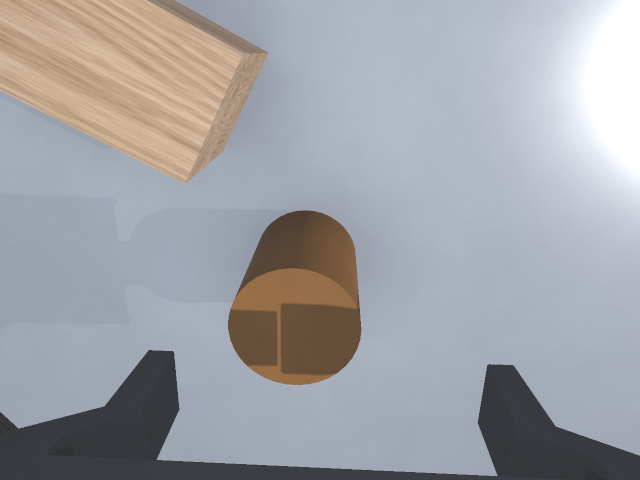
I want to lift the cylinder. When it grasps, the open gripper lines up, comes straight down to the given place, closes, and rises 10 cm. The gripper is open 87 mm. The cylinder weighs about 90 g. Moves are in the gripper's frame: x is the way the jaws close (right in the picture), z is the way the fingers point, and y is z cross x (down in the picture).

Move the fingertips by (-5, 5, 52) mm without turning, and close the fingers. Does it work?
Yes.

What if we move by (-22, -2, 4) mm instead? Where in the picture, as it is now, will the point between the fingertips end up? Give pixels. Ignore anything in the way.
(252, 369)

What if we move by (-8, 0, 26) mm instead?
(305, 337)

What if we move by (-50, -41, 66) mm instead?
(204, 185)

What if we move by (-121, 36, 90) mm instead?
(81, 323)
